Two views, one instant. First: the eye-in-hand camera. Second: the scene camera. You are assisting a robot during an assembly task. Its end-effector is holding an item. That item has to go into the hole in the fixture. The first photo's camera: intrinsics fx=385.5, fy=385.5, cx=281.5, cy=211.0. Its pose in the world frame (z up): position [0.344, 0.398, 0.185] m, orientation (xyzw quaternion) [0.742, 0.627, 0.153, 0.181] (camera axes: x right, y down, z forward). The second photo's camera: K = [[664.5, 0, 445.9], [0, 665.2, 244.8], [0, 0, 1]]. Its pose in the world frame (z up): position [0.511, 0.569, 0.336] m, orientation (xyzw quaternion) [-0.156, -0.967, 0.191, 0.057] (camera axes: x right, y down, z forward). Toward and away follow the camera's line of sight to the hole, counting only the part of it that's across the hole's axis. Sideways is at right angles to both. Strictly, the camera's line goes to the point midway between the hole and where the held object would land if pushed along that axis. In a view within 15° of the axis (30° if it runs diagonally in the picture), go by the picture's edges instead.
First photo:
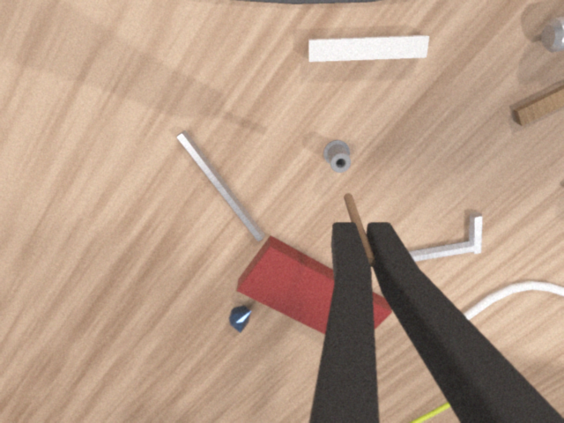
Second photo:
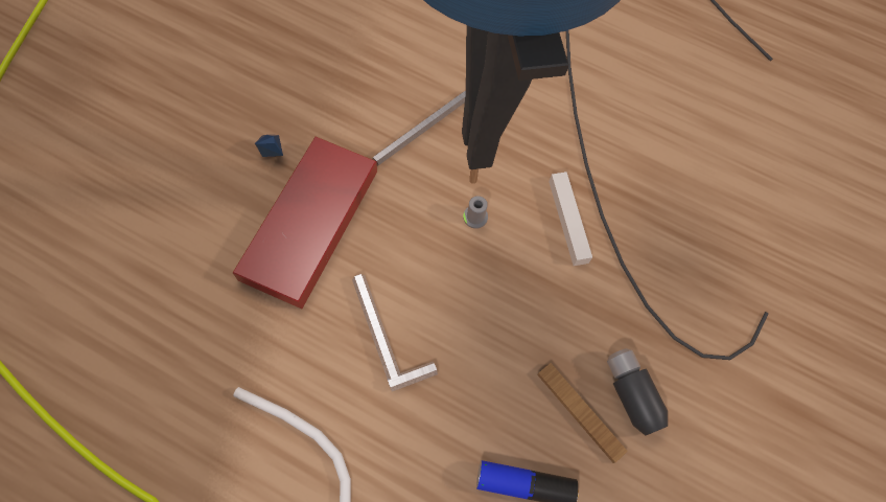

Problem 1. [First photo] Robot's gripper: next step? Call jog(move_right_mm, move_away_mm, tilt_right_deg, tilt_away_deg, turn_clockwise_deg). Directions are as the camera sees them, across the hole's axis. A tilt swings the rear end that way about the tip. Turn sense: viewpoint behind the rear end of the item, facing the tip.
jog(2.4, -5.1, 1, -2, 0)
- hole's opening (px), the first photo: [340, 163]
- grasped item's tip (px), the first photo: [348, 197]
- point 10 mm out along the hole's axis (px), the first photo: [343, 170]
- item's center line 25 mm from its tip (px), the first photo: [357, 224]
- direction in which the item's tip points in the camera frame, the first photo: [0.00, -0.49, 0.87]
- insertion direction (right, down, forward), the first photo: [0.00, -0.46, 0.89]
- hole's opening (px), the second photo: [478, 204]
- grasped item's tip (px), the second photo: [473, 180]
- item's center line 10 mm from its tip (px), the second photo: [474, 171]
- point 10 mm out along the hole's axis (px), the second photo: [480, 196]
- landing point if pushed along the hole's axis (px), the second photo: [468, 204]
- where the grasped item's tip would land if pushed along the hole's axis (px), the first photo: [339, 173]
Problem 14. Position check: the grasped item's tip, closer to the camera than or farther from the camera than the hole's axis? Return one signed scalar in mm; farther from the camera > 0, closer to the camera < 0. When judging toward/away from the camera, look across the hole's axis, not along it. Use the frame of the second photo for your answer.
-2
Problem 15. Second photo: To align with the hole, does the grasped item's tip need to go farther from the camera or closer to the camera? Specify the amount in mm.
2 mm farther
